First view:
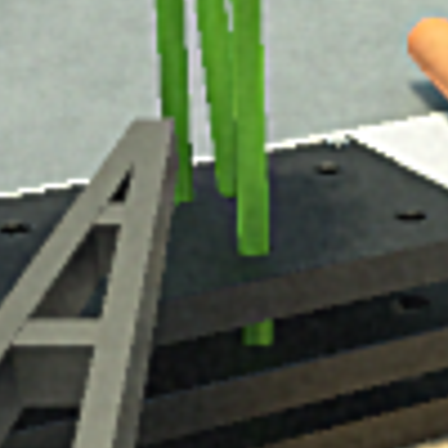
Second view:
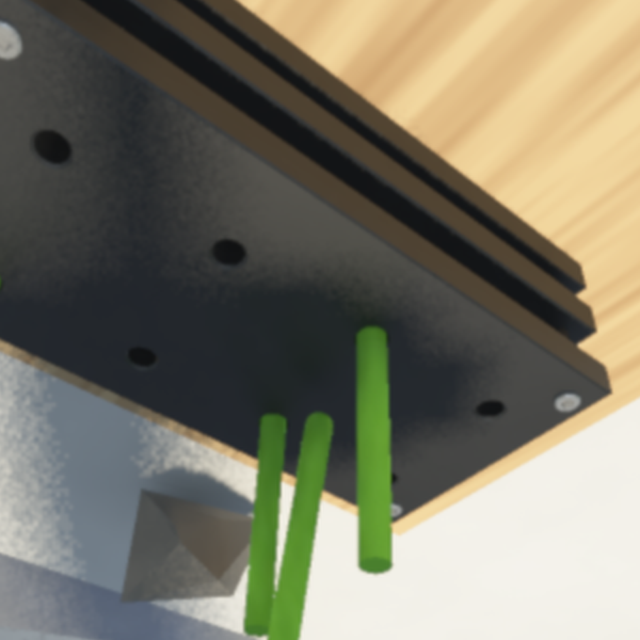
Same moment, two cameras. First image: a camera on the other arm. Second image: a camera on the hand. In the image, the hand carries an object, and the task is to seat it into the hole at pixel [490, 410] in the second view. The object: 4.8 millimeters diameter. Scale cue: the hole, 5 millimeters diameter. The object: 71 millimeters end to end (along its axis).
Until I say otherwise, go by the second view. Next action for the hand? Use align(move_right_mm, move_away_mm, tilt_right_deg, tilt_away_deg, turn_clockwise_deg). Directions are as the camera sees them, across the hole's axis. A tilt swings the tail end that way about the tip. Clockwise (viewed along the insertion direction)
align(30.1, 6.7, 5, 2, 0)
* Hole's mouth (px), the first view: (328, 168)
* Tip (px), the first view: (233, 196)
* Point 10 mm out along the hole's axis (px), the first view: (327, 114)
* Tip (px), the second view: (320, 416)
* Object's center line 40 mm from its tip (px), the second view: (287, 615)
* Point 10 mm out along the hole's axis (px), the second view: (495, 454)
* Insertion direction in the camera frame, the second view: [0.07, -0.82, 0.56]
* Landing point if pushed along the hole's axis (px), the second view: (321, 397)
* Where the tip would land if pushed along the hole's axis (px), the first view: (234, 223)

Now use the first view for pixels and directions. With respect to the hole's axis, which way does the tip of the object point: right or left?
Right

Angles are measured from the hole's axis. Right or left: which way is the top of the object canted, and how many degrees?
Left, 4 degrees

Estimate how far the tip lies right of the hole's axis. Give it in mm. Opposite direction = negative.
-16.0

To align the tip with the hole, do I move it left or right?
Right
